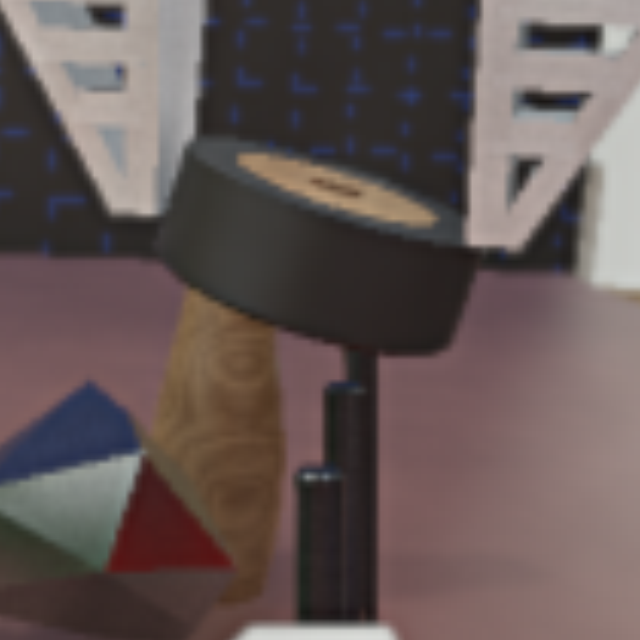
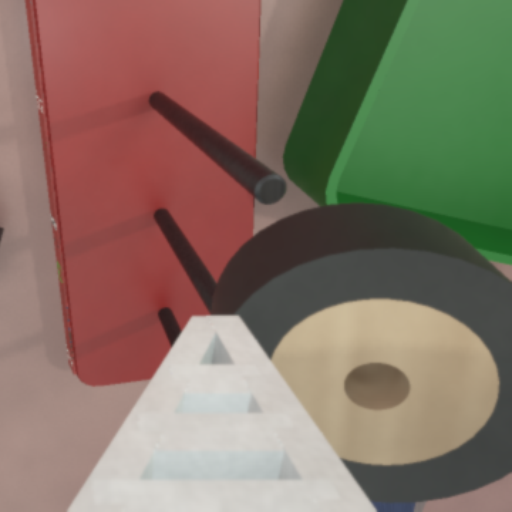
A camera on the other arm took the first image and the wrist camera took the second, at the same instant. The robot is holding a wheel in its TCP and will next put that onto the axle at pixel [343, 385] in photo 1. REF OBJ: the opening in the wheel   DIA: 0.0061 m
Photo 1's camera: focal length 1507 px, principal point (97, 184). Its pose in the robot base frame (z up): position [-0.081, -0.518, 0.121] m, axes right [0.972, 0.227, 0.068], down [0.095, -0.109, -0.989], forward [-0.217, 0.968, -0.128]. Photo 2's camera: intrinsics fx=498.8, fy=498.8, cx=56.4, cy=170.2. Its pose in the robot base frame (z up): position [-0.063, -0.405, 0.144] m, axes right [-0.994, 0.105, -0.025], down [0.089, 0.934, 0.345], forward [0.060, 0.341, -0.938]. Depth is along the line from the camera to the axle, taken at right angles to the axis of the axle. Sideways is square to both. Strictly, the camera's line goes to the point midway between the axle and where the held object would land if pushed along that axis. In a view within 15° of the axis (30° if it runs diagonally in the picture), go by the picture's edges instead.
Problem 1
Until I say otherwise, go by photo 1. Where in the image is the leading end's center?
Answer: (300, 296)

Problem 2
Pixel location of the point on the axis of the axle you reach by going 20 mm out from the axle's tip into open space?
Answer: (342, 217)

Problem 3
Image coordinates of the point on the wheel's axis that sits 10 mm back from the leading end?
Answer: (330, 206)

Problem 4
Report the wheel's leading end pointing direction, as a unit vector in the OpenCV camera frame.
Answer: [-0.27, 0.94, 0.20]

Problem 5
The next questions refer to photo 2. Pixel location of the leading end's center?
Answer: (344, 318)

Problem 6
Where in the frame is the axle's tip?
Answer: (263, 377)

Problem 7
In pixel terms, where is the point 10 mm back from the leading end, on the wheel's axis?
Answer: (370, 373)

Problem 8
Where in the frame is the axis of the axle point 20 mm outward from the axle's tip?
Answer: (333, 488)

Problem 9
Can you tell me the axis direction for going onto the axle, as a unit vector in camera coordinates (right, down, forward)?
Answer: [-0.07, -0.34, 0.94]

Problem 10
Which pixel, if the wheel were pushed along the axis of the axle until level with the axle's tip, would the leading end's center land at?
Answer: (286, 259)

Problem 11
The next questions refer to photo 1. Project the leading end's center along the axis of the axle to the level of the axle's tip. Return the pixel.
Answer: (302, 435)

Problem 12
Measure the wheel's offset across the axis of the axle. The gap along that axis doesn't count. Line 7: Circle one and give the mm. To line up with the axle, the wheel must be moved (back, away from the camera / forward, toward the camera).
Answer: Back, away from the camera, 22 mm

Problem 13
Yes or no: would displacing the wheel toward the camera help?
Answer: No

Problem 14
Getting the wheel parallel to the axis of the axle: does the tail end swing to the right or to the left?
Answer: Left

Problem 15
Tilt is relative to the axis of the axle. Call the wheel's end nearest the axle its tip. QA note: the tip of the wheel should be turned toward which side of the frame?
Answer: Right

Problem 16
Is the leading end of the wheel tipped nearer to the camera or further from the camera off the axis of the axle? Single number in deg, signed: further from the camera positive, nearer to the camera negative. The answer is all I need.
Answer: 3

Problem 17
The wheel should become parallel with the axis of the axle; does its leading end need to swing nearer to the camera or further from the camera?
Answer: Nearer

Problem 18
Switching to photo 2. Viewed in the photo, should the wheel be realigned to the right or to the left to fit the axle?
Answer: Left
